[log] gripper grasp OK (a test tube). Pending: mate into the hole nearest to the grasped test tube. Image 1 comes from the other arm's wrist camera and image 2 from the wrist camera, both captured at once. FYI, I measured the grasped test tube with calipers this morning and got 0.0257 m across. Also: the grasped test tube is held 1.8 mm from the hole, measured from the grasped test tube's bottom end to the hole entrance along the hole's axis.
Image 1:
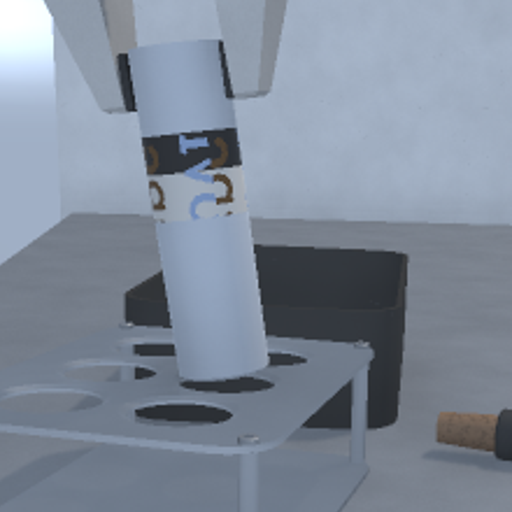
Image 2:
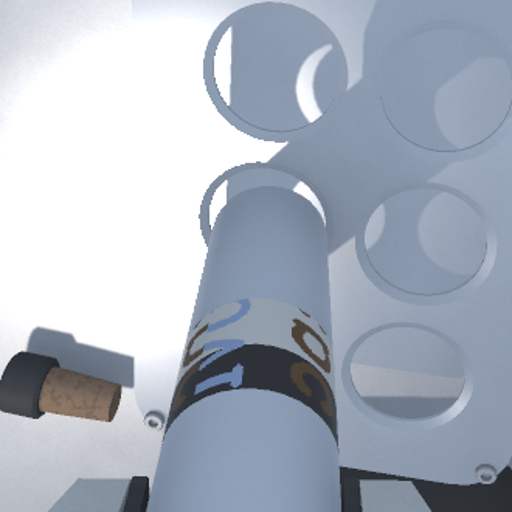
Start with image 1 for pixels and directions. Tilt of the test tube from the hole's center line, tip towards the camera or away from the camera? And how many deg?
Towards, 2°
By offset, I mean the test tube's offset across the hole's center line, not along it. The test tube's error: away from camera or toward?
Away from the camera.
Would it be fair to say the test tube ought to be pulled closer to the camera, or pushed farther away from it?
pulled
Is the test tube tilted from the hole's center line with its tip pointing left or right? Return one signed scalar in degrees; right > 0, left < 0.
8
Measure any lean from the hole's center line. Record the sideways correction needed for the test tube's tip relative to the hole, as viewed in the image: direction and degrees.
Left, 8°
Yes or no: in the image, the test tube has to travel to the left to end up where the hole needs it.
No
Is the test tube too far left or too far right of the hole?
left
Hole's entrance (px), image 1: (227, 379)
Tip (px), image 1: (224, 371)
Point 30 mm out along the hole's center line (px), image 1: (227, 274)
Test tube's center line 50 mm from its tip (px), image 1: (198, 193)
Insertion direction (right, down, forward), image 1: [-0.04, 0.95, 0.30]
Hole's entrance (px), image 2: (265, 224)
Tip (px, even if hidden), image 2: (269, 236)
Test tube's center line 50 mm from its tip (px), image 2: (256, 387)
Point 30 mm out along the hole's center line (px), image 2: (235, 301)
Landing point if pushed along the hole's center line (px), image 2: (271, 232)
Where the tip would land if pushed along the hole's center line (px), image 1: (224, 378)
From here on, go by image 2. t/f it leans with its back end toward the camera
true
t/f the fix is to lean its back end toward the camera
false
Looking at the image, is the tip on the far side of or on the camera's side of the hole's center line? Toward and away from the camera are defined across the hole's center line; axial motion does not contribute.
Far side
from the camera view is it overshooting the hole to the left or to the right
to the right
